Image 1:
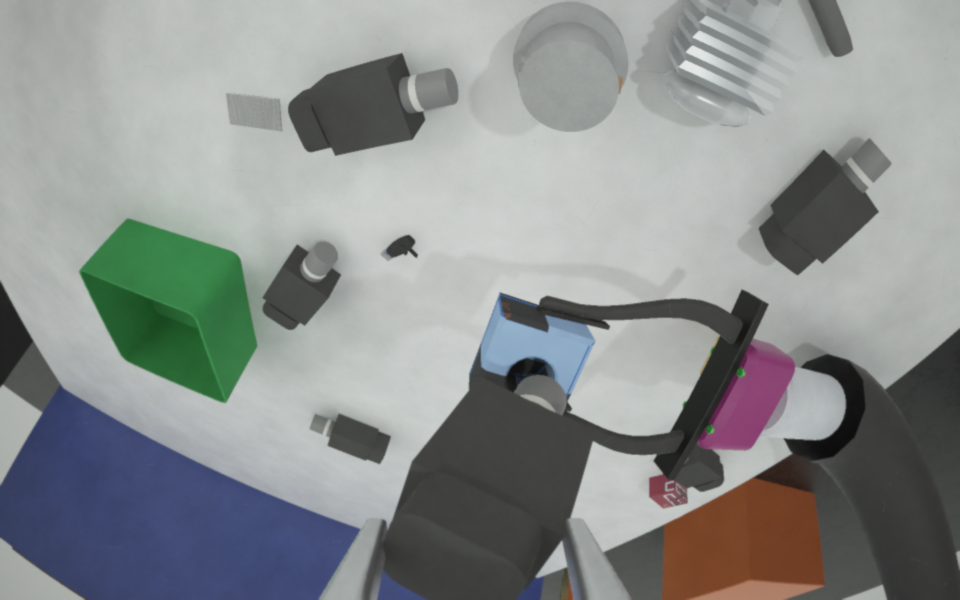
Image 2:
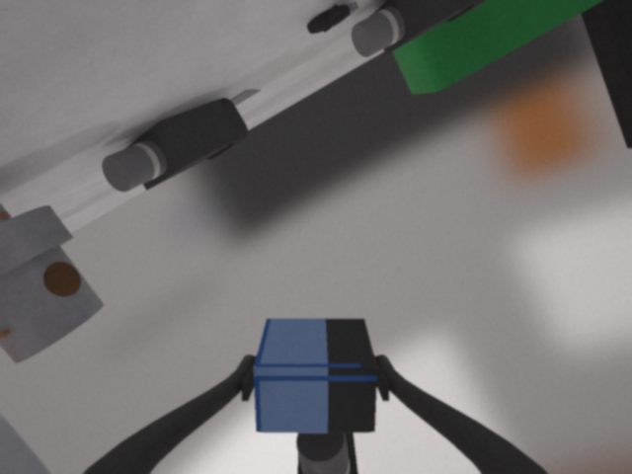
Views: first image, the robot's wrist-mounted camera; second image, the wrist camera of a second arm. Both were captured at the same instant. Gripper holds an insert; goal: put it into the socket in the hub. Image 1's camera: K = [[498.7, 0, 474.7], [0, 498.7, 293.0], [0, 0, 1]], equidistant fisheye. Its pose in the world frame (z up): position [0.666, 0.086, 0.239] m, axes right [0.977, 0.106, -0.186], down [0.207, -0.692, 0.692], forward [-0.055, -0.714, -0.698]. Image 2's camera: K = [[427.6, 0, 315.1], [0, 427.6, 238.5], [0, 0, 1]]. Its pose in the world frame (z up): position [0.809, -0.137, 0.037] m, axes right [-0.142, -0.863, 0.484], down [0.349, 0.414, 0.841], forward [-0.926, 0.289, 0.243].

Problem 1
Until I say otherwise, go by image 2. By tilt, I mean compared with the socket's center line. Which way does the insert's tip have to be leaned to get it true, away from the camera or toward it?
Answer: Away
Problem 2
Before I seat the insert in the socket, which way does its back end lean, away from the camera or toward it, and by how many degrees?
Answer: Away from the camera, by 19.4 degrees.
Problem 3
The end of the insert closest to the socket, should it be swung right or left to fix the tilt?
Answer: It should be swung right.
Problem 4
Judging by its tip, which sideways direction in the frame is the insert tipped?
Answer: Left
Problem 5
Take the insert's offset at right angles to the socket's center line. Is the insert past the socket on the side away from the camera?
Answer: No
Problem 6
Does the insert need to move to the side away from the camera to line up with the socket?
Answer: Yes
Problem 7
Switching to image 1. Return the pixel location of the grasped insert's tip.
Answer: [541, 397]
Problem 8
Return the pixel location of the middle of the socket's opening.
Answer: [530, 380]
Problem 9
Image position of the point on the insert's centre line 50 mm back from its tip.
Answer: [497, 482]
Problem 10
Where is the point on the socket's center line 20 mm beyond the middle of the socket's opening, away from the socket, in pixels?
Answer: [536, 407]
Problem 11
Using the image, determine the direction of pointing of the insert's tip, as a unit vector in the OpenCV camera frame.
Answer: [0.35, -0.29, 0.89]
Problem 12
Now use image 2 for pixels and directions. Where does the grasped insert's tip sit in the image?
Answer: [320, 438]
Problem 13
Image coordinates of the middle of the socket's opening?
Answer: [323, 403]
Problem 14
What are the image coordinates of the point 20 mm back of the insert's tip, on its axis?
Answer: [326, 467]
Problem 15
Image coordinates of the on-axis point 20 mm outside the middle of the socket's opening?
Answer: [322, 449]
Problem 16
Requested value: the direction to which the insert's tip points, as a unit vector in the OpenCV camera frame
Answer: [-0.12, -0.83, -0.54]
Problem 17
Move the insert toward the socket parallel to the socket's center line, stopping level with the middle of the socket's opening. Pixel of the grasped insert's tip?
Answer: [320, 407]
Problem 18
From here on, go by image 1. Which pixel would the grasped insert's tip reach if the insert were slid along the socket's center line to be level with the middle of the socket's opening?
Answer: [537, 380]
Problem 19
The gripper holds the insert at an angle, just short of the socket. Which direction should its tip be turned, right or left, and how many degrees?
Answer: Left, 19.9 degrees
